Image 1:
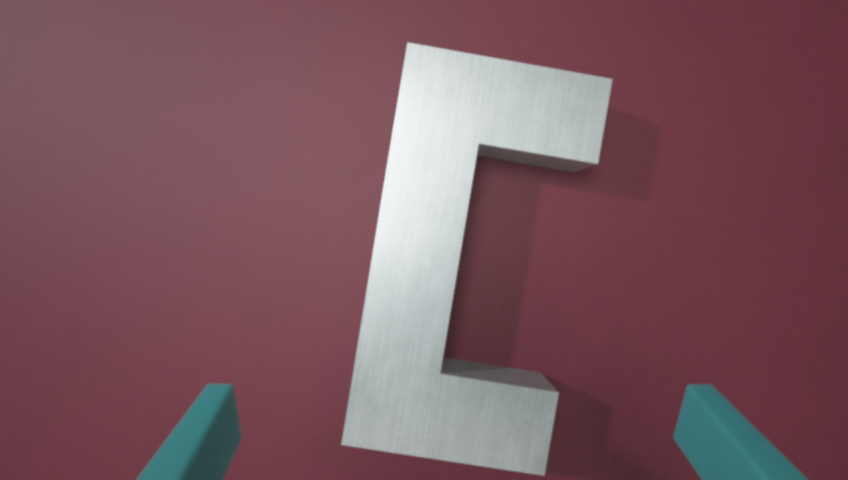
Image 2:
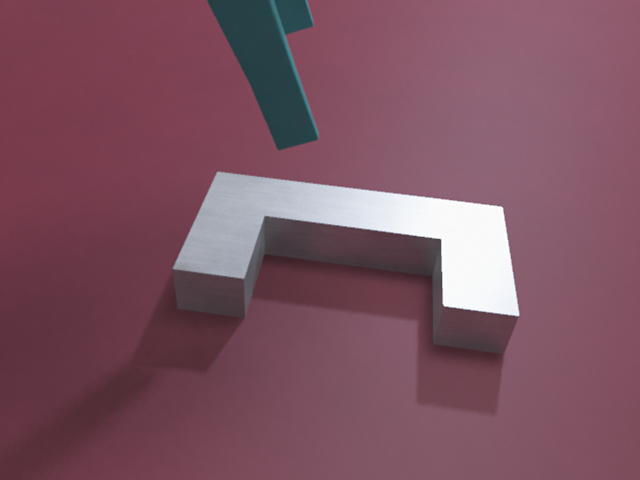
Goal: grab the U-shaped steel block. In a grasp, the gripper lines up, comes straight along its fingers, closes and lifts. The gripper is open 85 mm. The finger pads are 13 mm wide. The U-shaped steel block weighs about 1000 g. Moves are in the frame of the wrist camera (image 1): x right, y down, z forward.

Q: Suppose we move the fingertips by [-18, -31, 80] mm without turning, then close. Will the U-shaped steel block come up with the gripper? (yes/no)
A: yes

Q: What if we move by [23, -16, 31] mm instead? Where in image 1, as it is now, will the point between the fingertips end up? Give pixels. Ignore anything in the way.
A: [543, 308]

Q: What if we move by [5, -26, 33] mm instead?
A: [471, 266]

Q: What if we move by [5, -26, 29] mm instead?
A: [472, 269]

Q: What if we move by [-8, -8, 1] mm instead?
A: [421, 369]
